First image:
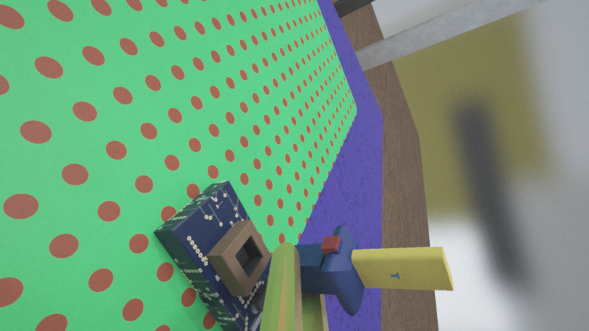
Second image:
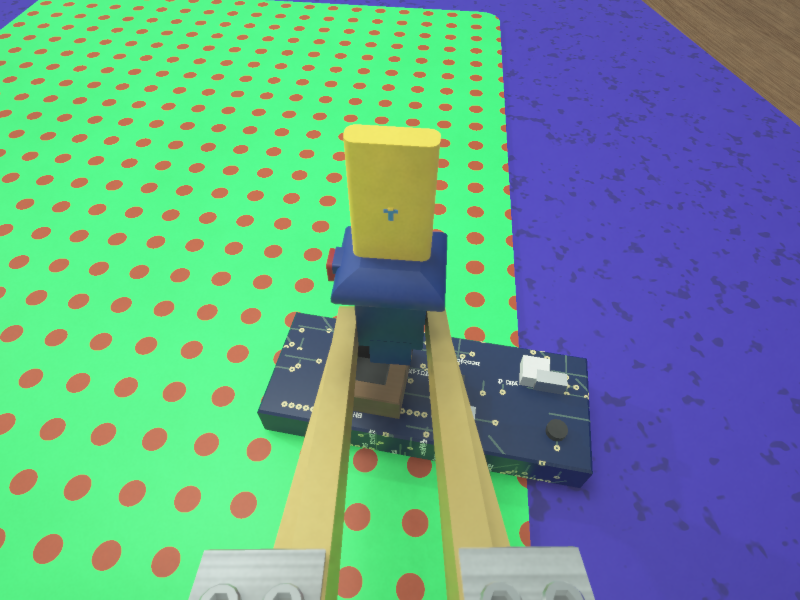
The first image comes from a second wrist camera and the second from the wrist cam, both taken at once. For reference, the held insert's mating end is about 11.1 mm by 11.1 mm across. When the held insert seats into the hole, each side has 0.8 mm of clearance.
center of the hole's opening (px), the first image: (250, 256)
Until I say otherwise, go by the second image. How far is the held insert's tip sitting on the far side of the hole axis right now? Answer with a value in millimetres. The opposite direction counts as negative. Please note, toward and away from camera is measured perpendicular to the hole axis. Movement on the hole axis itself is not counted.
-2.0
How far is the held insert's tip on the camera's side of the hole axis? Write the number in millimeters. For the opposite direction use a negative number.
2.0
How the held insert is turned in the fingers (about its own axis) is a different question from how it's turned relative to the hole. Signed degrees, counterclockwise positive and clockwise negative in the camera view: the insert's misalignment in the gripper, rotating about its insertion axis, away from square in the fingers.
-5°
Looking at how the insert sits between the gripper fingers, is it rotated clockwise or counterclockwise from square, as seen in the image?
Clockwise
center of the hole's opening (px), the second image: (367, 361)
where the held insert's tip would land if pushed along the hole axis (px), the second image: (392, 366)
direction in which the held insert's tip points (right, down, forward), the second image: [-0.01, 0.62, 0.79]
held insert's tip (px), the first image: (274, 268)
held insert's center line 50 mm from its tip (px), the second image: (392, 216)
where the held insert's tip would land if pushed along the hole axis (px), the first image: (257, 268)
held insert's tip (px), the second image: (392, 348)
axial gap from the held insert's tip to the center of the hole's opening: 10.2 mm
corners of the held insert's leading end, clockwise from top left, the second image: (375, 331), (411, 334), (409, 365), (371, 362)
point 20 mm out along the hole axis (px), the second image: (365, 323)
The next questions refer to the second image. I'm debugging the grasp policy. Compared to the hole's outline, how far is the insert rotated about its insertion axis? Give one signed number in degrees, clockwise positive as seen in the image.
-6°
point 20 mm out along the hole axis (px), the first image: (285, 255)
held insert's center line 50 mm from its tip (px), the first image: (387, 269)
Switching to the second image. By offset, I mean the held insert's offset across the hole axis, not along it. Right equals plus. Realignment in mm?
-7.3 mm
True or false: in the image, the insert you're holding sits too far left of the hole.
False
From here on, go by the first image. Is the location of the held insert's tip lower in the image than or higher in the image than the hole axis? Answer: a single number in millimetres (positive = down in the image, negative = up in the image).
5.5
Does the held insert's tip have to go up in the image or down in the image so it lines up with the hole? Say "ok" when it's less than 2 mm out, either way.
up
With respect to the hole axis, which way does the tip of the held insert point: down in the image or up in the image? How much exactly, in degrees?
0°
